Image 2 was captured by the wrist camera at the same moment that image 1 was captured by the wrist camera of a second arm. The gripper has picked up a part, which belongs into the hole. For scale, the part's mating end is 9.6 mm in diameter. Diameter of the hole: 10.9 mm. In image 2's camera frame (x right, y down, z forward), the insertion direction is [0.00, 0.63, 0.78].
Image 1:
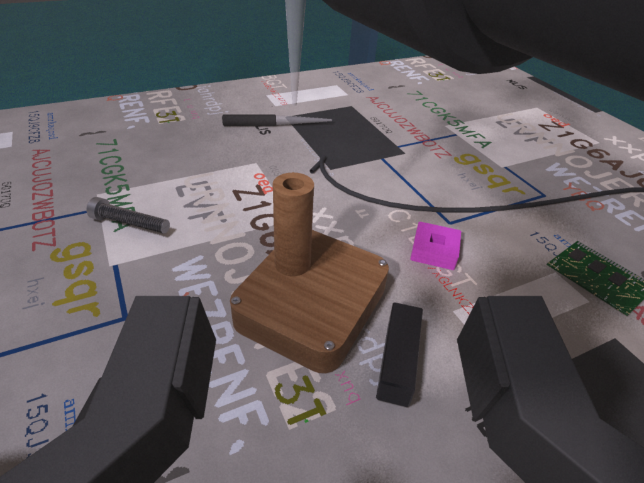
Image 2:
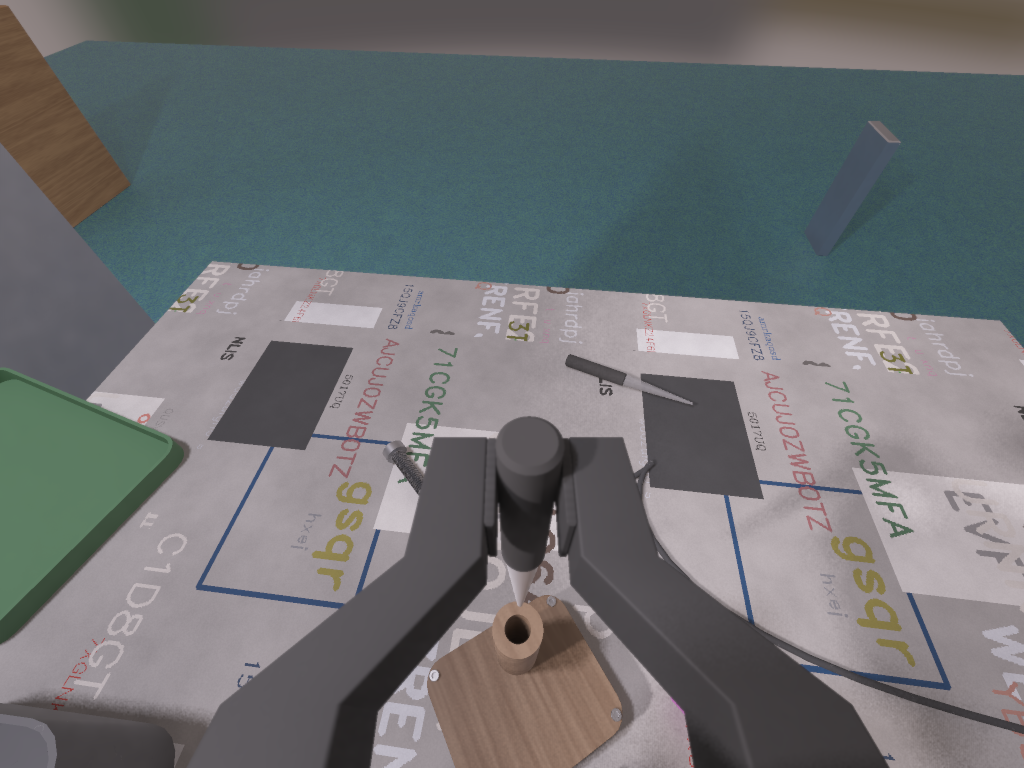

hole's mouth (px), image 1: (293, 183)
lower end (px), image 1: (294, 104)
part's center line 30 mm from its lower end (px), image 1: (295, 34)
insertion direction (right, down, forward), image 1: [-0.05, 0.75, 0.66]
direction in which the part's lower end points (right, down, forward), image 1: [-0.05, 0.75, 0.66]
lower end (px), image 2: (520, 603)
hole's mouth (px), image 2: (517, 629)
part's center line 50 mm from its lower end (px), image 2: (523, 555)
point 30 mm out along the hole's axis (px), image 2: (518, 612)
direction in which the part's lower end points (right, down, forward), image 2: [0.00, 0.63, 0.78]
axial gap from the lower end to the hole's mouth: 42.1 mm
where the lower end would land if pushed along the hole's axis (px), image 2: (518, 628)
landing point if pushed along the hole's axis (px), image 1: (293, 183)

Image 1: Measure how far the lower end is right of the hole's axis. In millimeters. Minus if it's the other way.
+0.1
